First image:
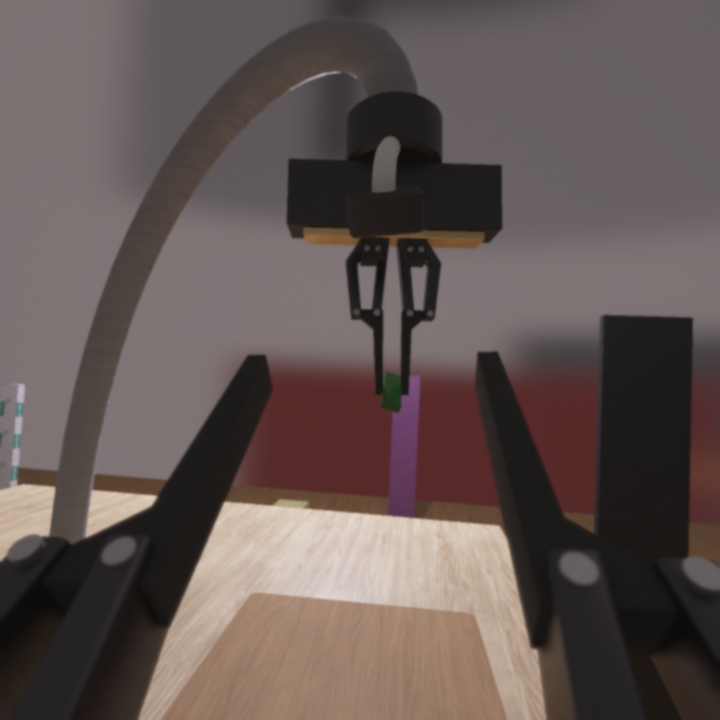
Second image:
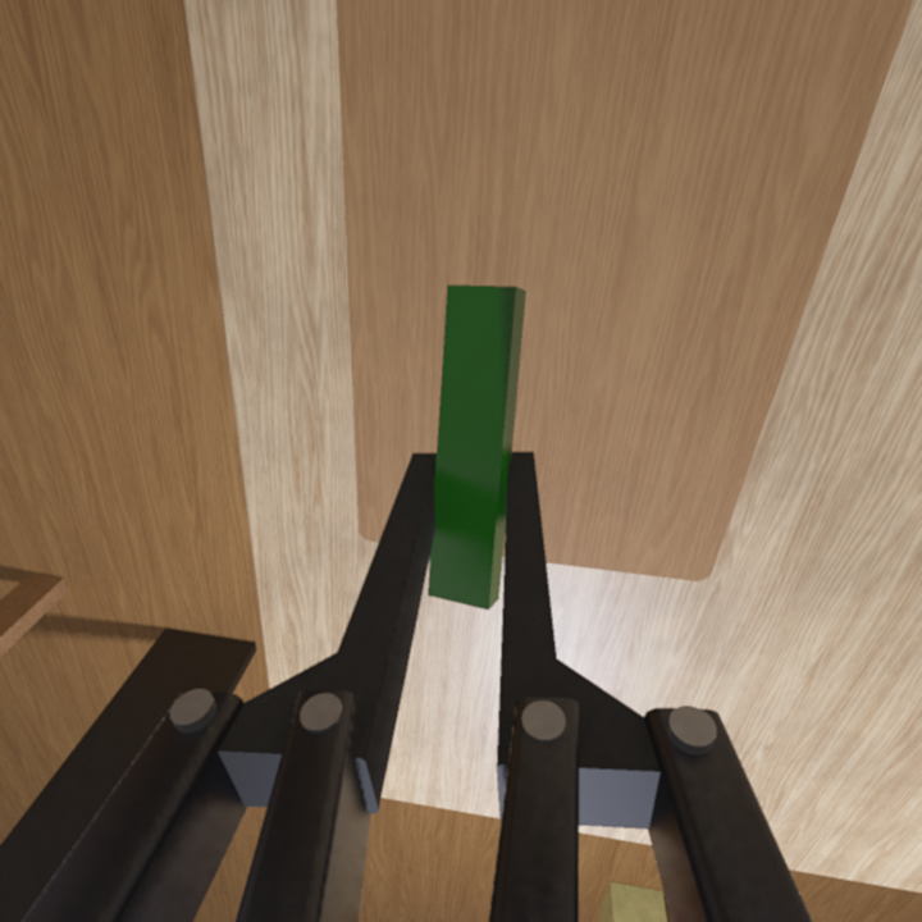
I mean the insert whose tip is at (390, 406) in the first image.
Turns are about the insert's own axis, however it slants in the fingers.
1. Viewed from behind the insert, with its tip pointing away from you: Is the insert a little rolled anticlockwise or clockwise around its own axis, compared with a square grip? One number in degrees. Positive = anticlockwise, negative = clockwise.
+16
